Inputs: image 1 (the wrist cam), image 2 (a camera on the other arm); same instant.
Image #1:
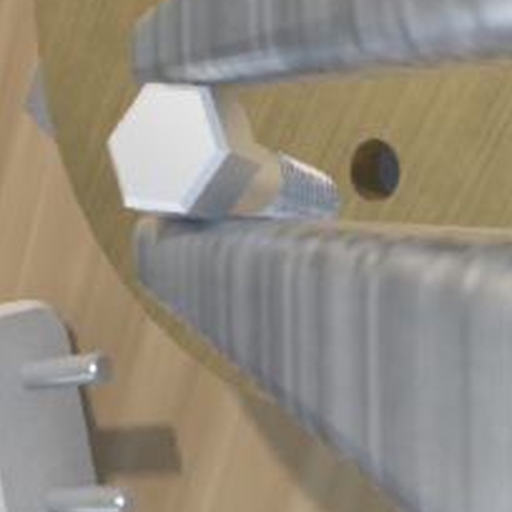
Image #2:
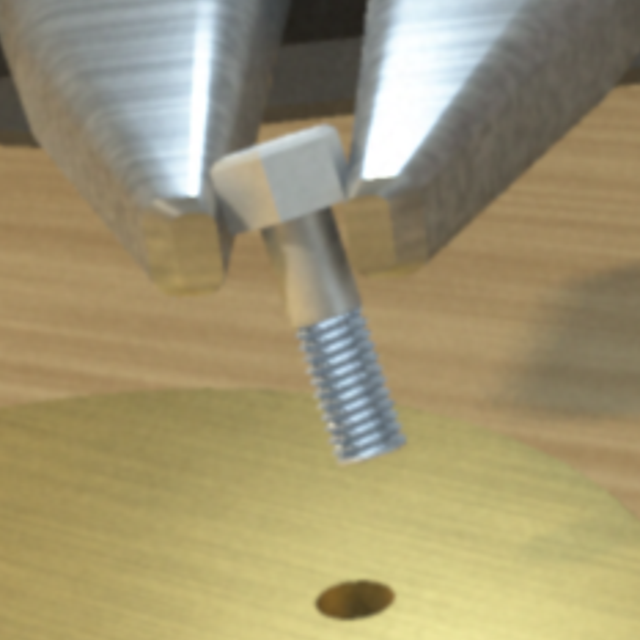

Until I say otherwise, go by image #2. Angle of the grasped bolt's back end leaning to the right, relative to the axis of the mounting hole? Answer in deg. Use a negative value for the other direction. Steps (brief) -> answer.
Tip at [372, 454]
20 mm back along its center line: [293, 211]
If it were straight, that would be at [340, 218]
The difference has a component of 45.9 px to the left
At about 13.15 px/mm, that's 45.9 / 13.15 = 3.5 mm
Its back end leans asin(3.5 / 20) = 10° that way, so its tip points to the right
Answer: -10

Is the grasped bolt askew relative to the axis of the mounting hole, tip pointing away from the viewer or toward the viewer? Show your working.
If it were straight, the grasped bolt would be seen about 64° from end-on
It's seen about 81° from end-on
Its back end leans 81 - 64 = 17° away from the viewer, so its tip points toward the viewer
Answer: Toward

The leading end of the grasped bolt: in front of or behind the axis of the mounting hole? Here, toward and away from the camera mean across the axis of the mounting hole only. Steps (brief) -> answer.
Image #2: tip at [372, 454], mounting hole at [355, 599]
Image #1: tip at [311, 202], mounting hole at [374, 170]
Let g be the gap along the axis, d the offset away from image #2's camera, and s the offset to the right in image #2
s ≈ 2.9 mm
In image #2 it looks 11.0 mm out along the axis: 0.87 g + 0.49 d = 11.0
In image #1 it looks 5.9 mm out along the axis: 0.63 g - 0.78 d - 0.07 s = 5.9
Solving: g = 11.7 mm, d = 1.6 mm
Answer: Behind

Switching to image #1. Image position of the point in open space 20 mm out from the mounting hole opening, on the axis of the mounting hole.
[231, 175]

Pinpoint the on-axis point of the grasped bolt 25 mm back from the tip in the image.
[165, 146]

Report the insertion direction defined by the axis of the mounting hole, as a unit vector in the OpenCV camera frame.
[0.72, -0.01, 0.70]

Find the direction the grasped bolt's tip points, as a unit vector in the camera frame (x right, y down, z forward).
[0.48, 0.20, 0.85]

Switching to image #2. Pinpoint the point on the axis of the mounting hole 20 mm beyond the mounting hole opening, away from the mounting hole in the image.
[323, 373]

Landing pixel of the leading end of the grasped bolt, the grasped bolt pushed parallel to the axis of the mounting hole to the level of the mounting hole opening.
[390, 585]

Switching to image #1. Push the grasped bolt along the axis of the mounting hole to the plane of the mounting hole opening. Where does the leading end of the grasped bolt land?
[390, 198]

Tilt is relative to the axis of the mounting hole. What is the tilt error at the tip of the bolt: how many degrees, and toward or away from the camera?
17° away from the camera

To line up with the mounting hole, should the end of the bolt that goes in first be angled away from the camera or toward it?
toward
